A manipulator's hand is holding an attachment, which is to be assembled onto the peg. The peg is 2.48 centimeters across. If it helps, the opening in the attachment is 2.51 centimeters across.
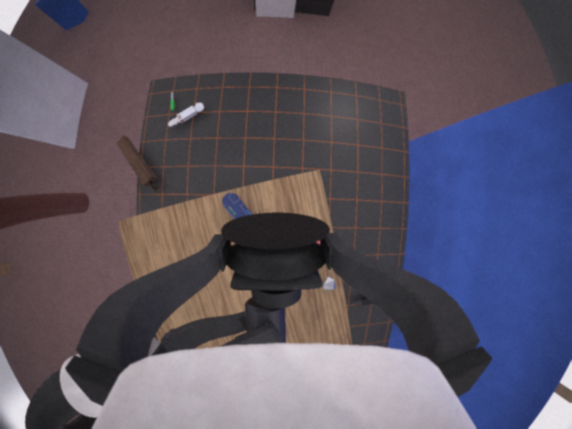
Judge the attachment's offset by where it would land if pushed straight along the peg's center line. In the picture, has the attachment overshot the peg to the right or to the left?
It has overshot to the right.
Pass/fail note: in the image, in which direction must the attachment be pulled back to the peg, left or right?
Left
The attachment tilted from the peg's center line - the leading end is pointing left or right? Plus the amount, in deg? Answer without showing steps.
0.0 degrees
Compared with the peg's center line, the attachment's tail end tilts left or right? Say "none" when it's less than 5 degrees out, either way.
none
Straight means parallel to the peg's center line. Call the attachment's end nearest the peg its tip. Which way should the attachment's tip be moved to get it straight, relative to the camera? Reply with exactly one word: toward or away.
toward
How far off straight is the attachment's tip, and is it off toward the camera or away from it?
13.2°, away from the camera
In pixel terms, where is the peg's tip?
[264, 300]
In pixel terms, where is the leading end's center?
[276, 293]
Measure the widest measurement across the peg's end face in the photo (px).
34 px
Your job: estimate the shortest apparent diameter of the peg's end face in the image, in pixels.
13 px
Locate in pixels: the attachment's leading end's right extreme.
[301, 292]
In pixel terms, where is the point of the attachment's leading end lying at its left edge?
[251, 294]
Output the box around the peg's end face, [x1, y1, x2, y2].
[247, 294, 281, 307]
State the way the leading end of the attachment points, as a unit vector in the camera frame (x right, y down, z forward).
[0.00, 0.96, 0.27]
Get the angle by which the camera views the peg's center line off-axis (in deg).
66.3 degrees
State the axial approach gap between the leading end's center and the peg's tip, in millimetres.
4.6 mm
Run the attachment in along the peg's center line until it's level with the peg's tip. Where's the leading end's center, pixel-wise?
[276, 300]
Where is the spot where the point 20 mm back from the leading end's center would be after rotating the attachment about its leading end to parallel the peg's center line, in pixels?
[275, 261]
